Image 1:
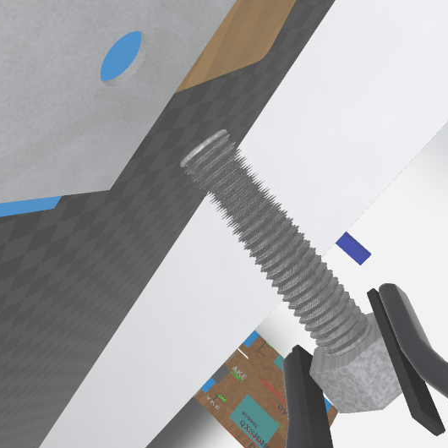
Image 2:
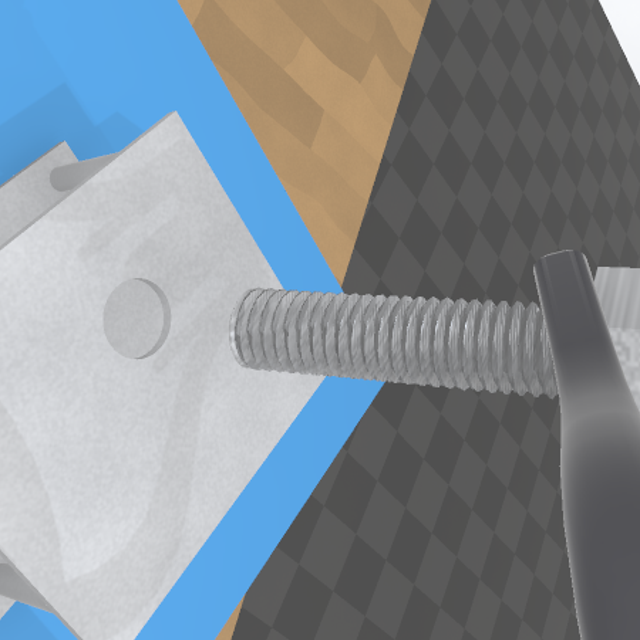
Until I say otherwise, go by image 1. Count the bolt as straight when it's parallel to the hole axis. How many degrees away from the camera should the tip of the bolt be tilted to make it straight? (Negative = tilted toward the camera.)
12°

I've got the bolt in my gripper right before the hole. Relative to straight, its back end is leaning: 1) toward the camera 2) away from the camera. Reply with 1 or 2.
2

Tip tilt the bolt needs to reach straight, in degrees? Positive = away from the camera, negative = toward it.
+12°

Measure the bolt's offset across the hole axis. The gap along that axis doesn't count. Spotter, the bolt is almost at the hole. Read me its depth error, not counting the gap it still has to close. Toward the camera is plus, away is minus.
-0.9 mm

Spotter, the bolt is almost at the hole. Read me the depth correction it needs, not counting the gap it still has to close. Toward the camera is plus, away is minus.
+0.9 mm

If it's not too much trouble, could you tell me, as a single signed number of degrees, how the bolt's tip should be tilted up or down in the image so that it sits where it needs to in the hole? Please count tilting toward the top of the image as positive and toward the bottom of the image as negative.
-11°

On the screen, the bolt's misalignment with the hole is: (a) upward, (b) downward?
(b) downward
